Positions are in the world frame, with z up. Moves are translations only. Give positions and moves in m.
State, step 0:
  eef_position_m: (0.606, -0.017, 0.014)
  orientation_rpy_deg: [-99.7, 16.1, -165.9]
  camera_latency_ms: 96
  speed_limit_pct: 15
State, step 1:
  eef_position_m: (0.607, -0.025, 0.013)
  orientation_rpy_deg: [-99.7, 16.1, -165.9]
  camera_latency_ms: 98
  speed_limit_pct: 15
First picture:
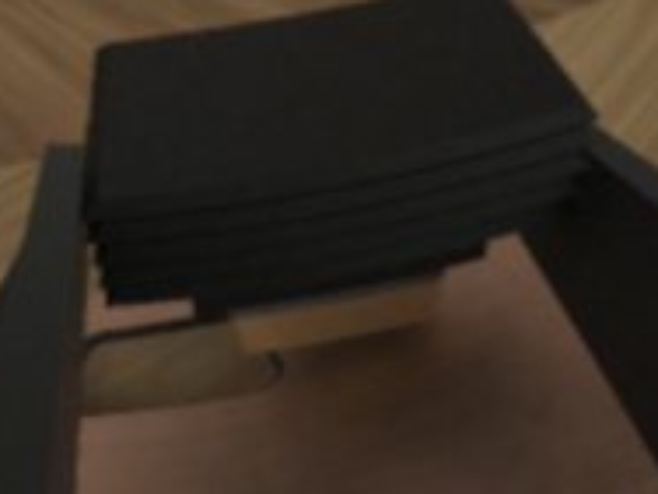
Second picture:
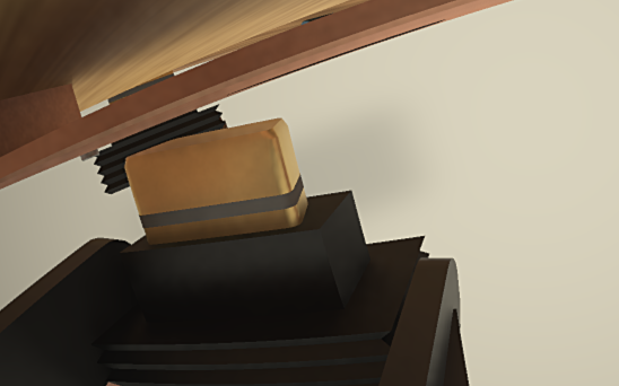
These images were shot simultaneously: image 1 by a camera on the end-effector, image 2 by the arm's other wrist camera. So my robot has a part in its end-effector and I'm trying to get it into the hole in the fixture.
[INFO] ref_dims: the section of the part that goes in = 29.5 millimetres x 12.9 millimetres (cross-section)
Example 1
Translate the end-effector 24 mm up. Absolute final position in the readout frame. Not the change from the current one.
(0.607, -0.025, 0.037)
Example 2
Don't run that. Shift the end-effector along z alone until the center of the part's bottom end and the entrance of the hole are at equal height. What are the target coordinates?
(0.607, -0.025, 0.008)
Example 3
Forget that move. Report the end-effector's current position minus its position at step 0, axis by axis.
(0.001, -0.008, -0.001)
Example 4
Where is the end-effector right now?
(0.607, -0.025, 0.013)
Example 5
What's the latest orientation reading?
[-99.7, 16.1, -165.9]
